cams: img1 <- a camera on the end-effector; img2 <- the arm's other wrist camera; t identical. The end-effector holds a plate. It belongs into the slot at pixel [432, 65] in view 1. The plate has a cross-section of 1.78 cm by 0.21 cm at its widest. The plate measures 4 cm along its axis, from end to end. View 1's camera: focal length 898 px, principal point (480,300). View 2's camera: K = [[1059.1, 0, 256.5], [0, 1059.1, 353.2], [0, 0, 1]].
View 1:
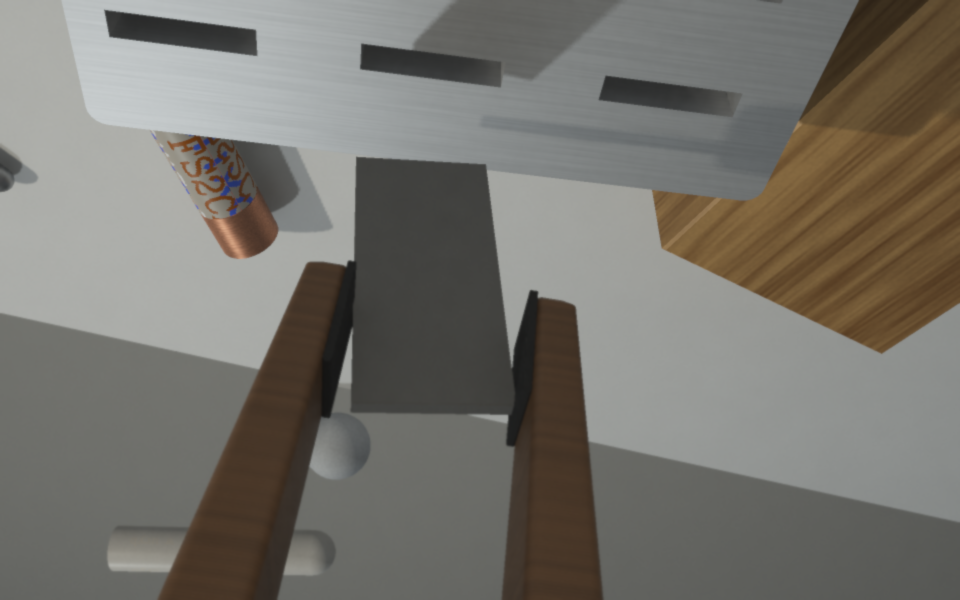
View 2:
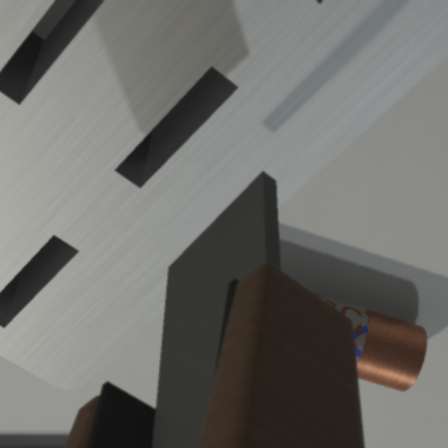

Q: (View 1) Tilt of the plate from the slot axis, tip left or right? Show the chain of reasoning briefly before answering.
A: Tip at (421,165)
30 mm back along its center line: (430,334)
If it were straight, that would be at (405,333)
The difference has a component of 24.6 px right
At about 8.67 px/mm, that's 24.6 / 8.67 = 2.8 mm
Its rear end leans asin(2.8 / 30) = 5° that way, so its tip points left
=> Left
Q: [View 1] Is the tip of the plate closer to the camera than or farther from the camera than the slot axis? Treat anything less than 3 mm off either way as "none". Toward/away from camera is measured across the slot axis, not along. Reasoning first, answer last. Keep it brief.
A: View 1: tip at (421,165), slot at (432,65)
View 2: tip at (220,224), slot at (174,130)
Let g be the gap along the axis, d the offset away from view 1's camera, and s the offset to the right in view 1
s ≈ -0.3 mm
In view 1 it looks 13.4 mm out along the axis: 0.56 g + 0.83 d = 13.4
In view 2 it looks 7.4 mm across the axis (right is positive): 0.89 d + 0.46 s = 7.4
Solving: g = 11.4 mm, d = 8.5 mm
=> Farther
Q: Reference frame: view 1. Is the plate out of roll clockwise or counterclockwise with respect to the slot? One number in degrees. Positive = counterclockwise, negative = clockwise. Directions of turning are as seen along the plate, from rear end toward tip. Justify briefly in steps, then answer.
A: Across its tip, its midline runs from (355,161) to (484,169)
Matched to the slot, that would run from (355,161) to (484,169)
So it's rolled about 0°
=> 0
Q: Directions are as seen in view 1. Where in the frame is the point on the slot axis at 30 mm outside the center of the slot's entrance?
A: (419,213)
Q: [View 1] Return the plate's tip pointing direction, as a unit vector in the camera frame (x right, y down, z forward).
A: [-0.08, -0.75, 0.66]
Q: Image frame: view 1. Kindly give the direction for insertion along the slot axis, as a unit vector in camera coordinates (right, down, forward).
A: [0.02, -0.75, 0.66]
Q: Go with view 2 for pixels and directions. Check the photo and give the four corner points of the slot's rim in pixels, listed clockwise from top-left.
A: (211,66), (239,87), (140,188), (113,170)
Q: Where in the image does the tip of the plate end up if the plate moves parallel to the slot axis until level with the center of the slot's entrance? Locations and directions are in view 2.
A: (226,169)
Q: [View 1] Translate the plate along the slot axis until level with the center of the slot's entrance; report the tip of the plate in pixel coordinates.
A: (425,115)
